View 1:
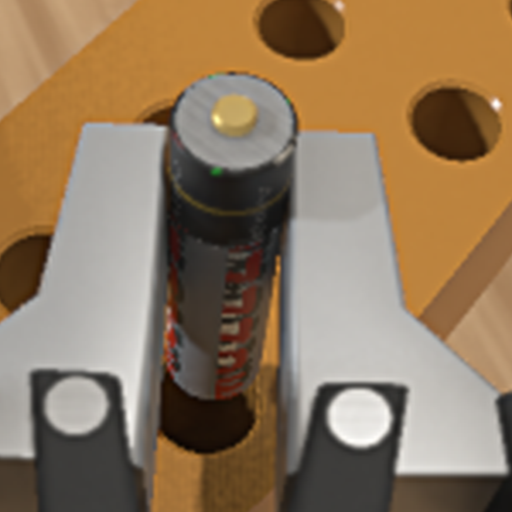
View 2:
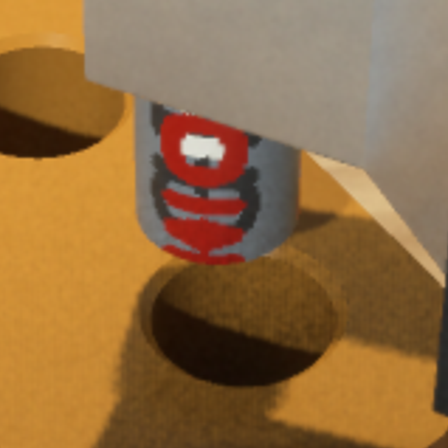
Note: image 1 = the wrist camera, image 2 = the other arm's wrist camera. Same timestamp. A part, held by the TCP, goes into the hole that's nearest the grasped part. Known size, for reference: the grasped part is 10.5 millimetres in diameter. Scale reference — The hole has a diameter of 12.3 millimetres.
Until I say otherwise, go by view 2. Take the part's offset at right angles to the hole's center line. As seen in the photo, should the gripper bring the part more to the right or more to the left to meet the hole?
It should bring it more to the right.
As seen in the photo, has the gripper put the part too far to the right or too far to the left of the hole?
It has put it too far to the left.
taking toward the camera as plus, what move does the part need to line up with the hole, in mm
+1.3 mm
